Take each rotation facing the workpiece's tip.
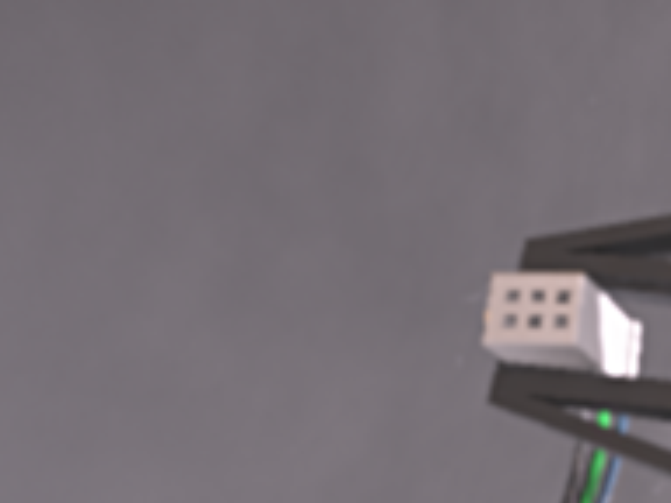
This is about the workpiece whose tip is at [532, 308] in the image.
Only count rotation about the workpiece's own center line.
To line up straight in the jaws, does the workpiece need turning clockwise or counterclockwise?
clockwise

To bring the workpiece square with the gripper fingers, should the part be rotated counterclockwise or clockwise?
clockwise
